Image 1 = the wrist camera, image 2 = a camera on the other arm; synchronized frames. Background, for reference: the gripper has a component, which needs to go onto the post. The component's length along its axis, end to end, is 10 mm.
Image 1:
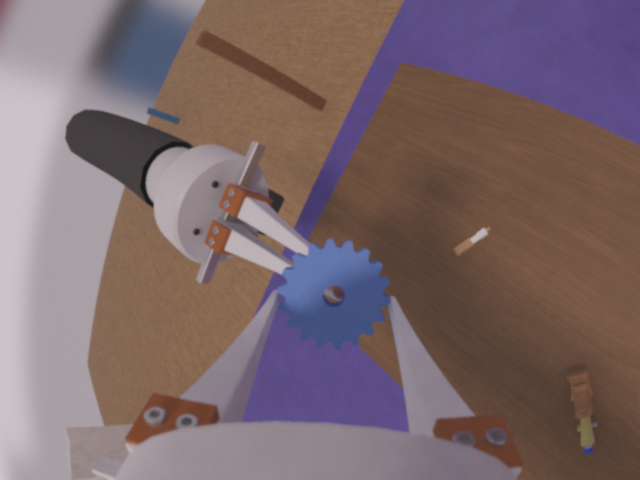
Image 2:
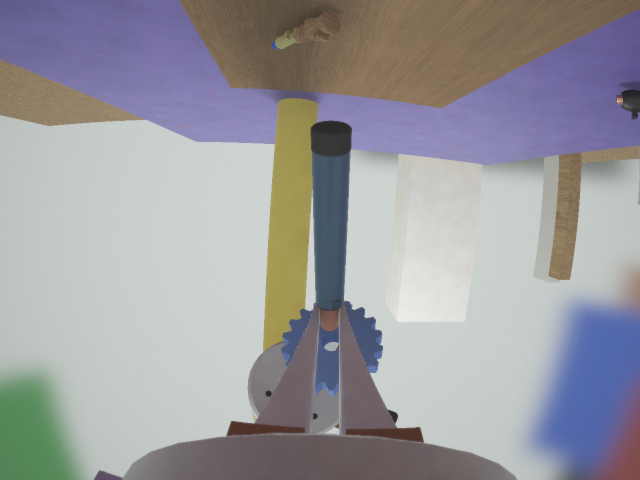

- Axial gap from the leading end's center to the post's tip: 11.3 mm
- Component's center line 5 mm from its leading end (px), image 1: [334, 294]
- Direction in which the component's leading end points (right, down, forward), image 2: [-0.08, -0.70, -0.71]

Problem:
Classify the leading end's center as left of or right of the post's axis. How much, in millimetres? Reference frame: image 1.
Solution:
Left, 0.5 mm
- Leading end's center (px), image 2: [331, 342]

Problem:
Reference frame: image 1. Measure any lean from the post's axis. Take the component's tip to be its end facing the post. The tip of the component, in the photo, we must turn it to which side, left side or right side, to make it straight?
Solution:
right

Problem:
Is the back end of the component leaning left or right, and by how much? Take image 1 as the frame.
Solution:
Right, 10.4°
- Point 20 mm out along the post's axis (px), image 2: [329, 349]

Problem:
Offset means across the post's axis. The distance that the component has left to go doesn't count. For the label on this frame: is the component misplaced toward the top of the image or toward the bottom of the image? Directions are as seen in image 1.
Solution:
Top

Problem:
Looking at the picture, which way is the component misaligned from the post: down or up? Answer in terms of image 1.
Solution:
Up
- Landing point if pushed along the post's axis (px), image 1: [338, 288]
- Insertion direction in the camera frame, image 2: [0.00, -0.81, -0.59]
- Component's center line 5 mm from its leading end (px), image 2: [332, 346]
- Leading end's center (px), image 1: [334, 292]
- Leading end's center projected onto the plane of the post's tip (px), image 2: [332, 327]
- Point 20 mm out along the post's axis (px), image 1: [331, 299]
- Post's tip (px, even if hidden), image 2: [329, 325]
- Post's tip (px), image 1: [339, 291]
